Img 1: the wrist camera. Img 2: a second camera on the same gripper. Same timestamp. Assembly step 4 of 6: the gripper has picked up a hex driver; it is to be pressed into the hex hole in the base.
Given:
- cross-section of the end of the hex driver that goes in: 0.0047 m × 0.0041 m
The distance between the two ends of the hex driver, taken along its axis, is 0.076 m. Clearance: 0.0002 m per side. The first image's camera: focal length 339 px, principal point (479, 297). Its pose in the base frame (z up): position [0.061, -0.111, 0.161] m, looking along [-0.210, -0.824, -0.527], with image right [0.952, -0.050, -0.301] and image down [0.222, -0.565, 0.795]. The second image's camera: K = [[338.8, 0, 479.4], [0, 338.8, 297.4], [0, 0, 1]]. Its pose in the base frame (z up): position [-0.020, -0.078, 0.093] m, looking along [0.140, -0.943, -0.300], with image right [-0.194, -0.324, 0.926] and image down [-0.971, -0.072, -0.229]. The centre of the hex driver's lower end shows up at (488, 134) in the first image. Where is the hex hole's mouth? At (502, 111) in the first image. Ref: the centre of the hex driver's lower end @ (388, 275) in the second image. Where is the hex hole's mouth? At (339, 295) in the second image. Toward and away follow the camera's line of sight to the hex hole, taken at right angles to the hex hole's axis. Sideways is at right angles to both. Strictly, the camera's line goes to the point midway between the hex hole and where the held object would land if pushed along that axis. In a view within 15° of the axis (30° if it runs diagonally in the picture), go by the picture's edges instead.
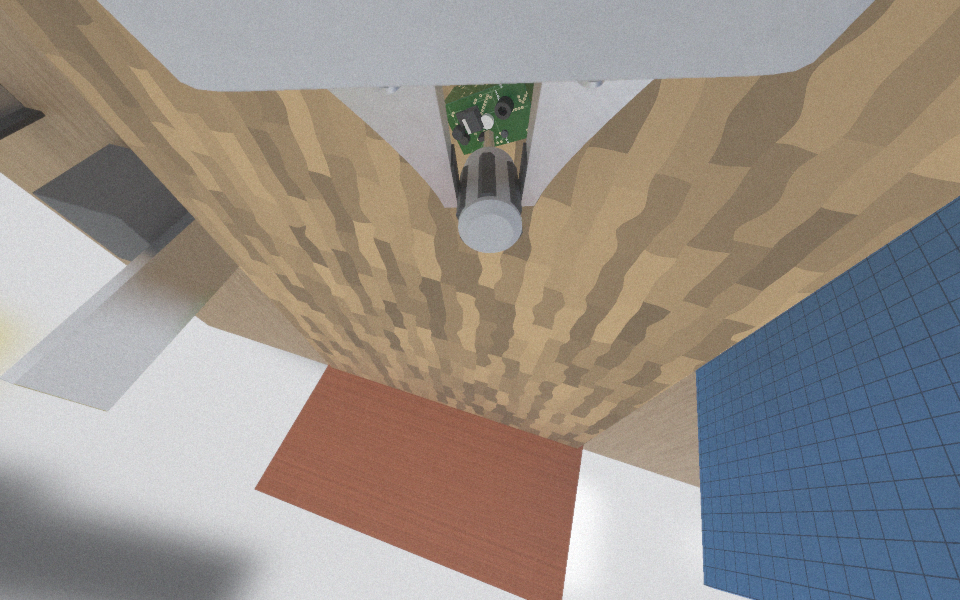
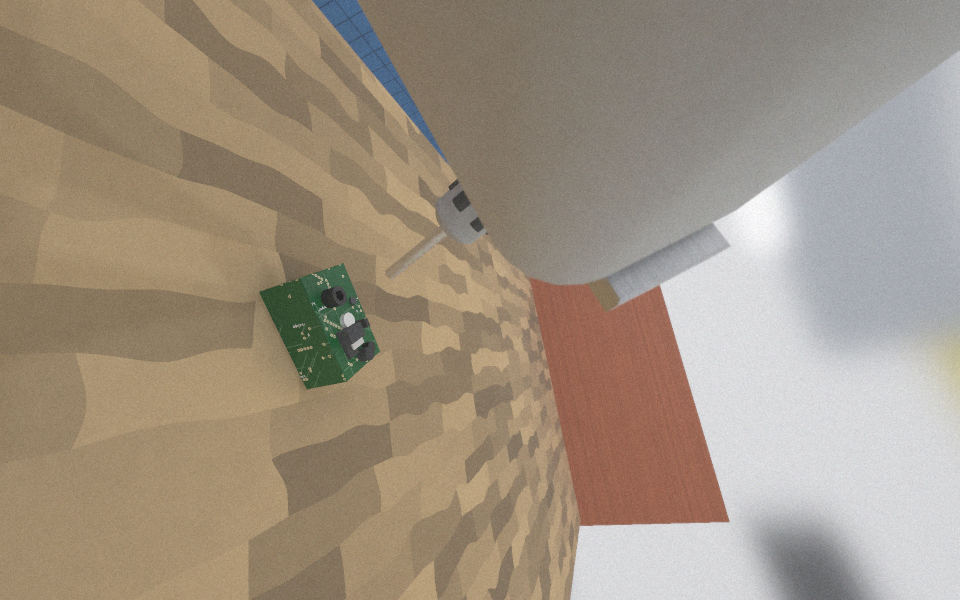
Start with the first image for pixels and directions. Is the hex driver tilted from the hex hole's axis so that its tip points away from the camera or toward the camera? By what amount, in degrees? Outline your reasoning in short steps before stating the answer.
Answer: Tip at (488, 134)
50 mm back along its center line: (489, 190)
If it were straight, that would be at (451, 205)
The difference has a component of 27.0 px toward the camera
At about 2.01 px/mm, that's 27.0 / 2.01 = 13.4 mm
Its back end leans asin(13.4 / 50) = 16° that way, so its tip points away from the camera
=> away, 16°

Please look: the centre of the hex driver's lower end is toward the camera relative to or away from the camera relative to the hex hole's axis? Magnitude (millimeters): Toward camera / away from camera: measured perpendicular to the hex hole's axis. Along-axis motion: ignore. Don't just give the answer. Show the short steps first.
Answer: The first image: tip at (488, 134), hex hole at (502, 111)
The second image: tip at (388, 275), hex hole at (339, 295)
Let g be the gap along the axis, d the offset away from the first image's camera, and s the offset to the right in the first image
s ≈ -0.6 mm
In the first image it looks 11.1 mm out along the axis: 0.51 g + 0.86 d = 11.1
In the second image it looks 20.3 mm out along the axis: 0.78 g + 0.46 d + 0.43 s = 20.3
Solving: g = 28.8 mm, d = -4.2 mm
=> toward, 4.2 mm
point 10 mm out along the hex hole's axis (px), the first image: (497, 121)
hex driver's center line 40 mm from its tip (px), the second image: (461, 216)
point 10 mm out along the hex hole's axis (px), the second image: (358, 290)
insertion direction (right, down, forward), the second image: [-0.93, 0.23, 0.30]
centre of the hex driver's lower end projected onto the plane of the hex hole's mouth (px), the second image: (332, 291)
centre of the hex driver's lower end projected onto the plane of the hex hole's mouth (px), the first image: (505, 103)

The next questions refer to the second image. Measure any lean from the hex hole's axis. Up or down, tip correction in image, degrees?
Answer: Up 19°

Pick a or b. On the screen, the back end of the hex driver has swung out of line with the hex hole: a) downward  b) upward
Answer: b
